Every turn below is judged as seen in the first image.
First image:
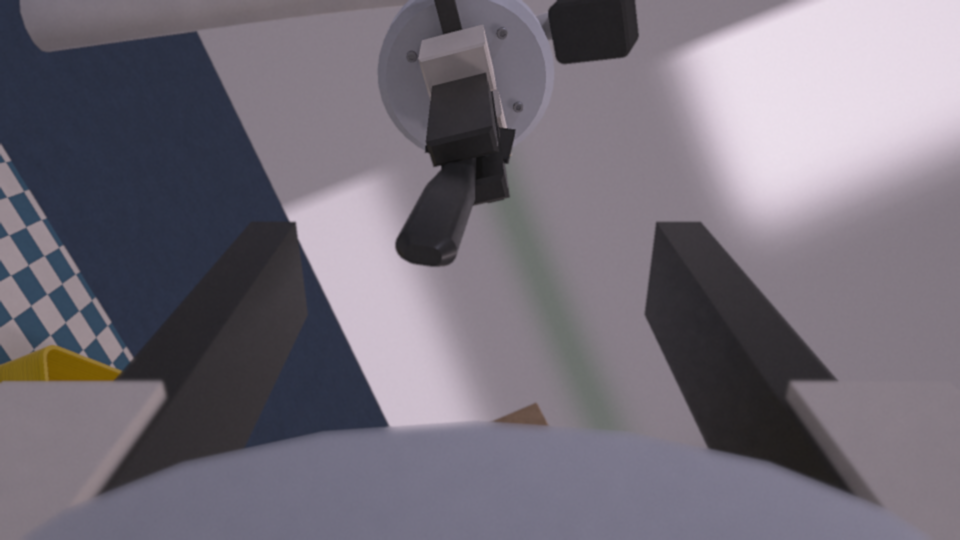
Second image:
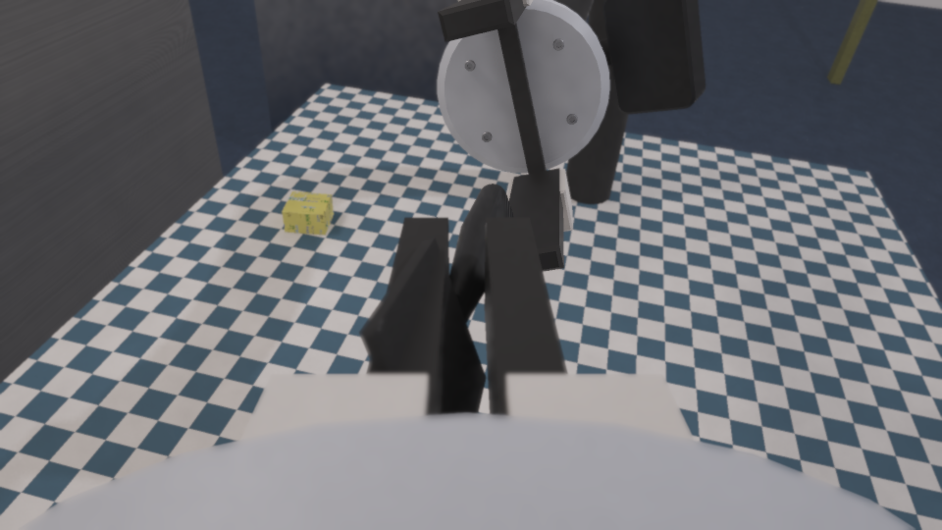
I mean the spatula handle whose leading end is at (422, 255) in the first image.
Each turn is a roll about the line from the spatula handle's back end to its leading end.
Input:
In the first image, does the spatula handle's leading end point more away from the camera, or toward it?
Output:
Toward

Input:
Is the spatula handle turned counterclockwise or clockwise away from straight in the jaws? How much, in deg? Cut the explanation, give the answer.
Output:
Clockwise, 19.0 deg
